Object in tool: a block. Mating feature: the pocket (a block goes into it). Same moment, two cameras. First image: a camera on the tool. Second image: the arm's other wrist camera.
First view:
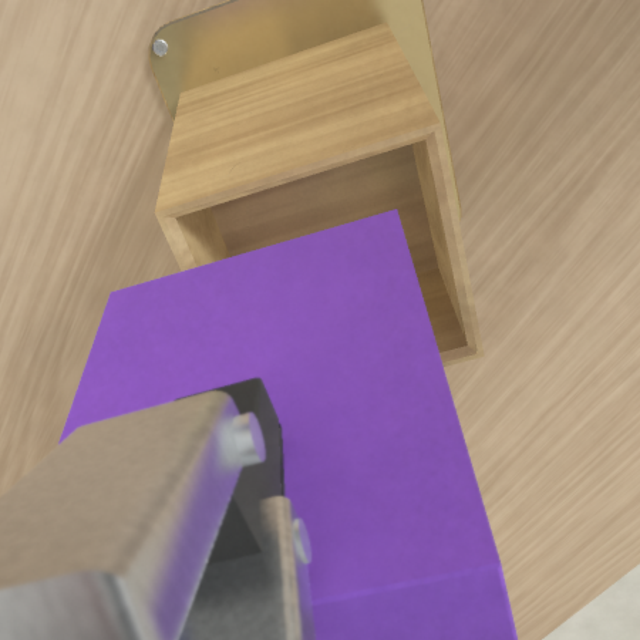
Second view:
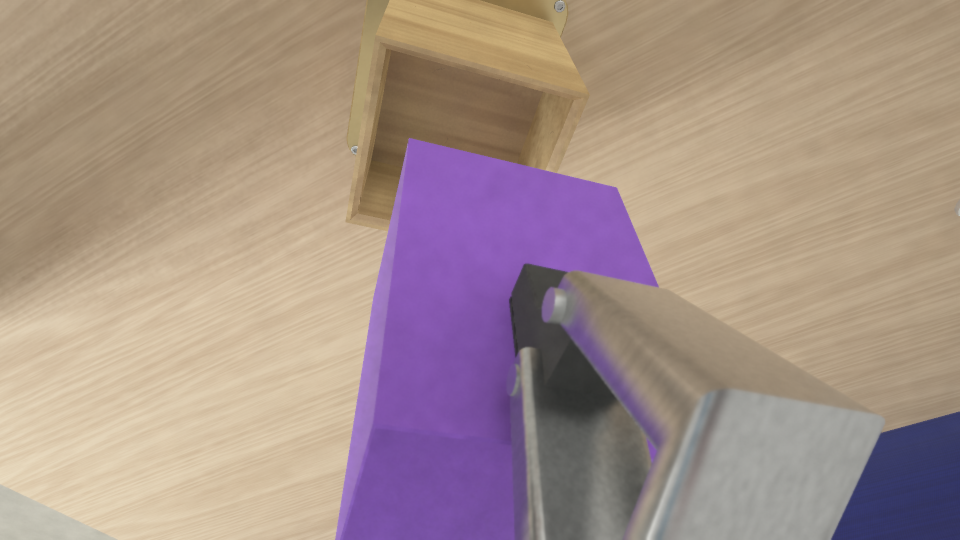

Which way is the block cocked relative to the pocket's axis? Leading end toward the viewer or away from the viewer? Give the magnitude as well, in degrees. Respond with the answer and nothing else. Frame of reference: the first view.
2° away
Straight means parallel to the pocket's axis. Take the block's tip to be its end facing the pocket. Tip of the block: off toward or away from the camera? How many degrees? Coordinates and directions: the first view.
Away, 2°
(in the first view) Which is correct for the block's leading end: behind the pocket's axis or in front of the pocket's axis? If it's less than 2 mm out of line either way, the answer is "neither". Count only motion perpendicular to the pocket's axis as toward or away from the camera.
in front
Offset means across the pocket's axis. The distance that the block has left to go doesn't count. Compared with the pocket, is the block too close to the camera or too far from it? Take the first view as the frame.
Too close
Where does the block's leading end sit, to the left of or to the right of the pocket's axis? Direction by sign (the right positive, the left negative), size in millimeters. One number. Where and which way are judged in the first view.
-11
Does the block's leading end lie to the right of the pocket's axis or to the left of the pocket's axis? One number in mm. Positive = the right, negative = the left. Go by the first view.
-11
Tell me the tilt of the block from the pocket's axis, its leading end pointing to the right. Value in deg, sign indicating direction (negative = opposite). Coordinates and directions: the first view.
1
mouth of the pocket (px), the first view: [331, 290]
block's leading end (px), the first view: [292, 367]
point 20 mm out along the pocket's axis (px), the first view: [339, 336]
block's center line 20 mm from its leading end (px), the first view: [294, 428]
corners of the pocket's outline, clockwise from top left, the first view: [174, 221], [427, 142], [469, 349], [256, 405]
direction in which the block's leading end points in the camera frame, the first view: [0.00, -0.60, 0.80]
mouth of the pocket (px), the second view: [458, 163]
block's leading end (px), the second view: [485, 245]
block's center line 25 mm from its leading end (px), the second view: [490, 305]
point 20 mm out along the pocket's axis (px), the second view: [458, 194]
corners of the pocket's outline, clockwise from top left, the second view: [385, 50], [575, 102], [514, 250], [356, 216]
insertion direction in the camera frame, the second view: [-0.03, -0.62, 0.78]
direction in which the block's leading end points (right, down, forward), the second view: [-0.03, -0.66, 0.75]
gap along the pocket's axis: 35 mm
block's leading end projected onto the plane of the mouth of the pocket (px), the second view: [481, 185]
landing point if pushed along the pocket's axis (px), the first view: [286, 280]
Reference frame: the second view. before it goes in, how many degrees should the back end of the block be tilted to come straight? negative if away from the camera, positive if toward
+2°
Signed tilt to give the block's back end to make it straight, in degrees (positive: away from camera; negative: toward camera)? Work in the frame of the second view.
-2°
